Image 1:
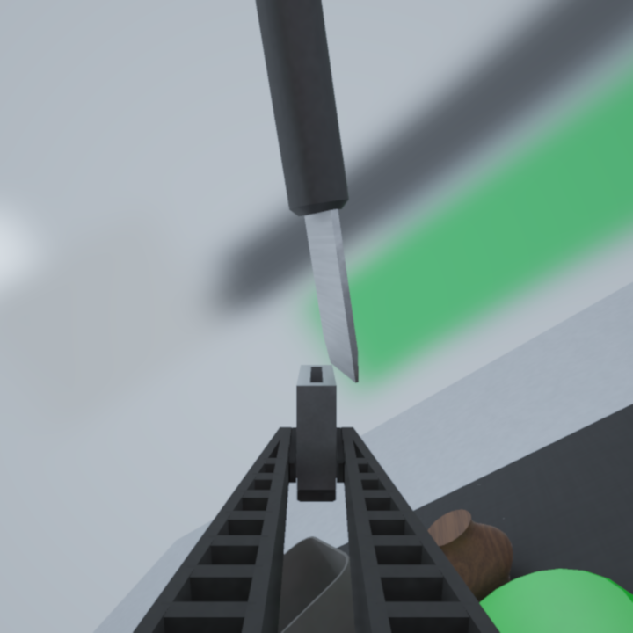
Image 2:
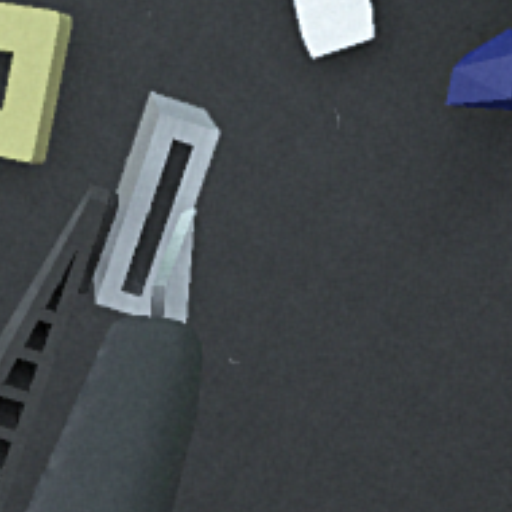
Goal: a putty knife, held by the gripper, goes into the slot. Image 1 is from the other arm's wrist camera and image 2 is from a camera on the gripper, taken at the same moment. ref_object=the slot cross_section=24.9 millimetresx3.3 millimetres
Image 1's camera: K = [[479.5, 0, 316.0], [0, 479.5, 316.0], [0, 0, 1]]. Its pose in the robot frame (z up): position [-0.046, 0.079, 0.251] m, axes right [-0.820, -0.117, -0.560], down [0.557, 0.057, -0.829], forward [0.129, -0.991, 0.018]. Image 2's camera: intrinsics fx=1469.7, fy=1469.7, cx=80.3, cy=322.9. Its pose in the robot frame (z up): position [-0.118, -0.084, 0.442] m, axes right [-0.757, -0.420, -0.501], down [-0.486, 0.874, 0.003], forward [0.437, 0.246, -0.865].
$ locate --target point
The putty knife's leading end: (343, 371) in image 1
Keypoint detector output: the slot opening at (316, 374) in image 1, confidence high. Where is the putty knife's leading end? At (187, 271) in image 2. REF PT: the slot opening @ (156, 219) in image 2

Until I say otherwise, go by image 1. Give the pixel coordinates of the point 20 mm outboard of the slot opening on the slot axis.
(316, 299)
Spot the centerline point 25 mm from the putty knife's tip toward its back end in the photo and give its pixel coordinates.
(329, 275)
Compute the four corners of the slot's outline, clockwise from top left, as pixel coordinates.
(310, 366), (322, 366), (323, 383), (309, 383)
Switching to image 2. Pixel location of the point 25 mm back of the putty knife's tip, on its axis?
(167, 329)
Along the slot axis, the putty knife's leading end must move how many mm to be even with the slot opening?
1.6 mm
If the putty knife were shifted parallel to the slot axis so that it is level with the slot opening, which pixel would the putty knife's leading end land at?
(186, 269)
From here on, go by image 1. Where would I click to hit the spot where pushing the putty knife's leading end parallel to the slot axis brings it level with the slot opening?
(343, 378)
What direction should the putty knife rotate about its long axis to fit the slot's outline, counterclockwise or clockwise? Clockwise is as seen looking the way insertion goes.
Clockwise
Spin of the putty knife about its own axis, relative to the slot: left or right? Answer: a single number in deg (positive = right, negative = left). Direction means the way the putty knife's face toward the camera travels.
15
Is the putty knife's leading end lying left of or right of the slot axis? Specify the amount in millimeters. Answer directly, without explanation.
7.1 mm right
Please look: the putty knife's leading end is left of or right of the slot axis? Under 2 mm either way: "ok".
Right
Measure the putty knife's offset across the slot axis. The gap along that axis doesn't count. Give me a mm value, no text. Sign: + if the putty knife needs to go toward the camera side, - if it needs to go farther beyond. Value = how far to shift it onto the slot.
-5.9
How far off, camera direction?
5.9 mm too close to the camera.
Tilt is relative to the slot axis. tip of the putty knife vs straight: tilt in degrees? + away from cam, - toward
+8°
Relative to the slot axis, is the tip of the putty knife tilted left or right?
Right
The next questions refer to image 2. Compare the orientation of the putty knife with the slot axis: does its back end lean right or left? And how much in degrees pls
11 degrees left
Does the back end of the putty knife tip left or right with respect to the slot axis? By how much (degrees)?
11 degrees left
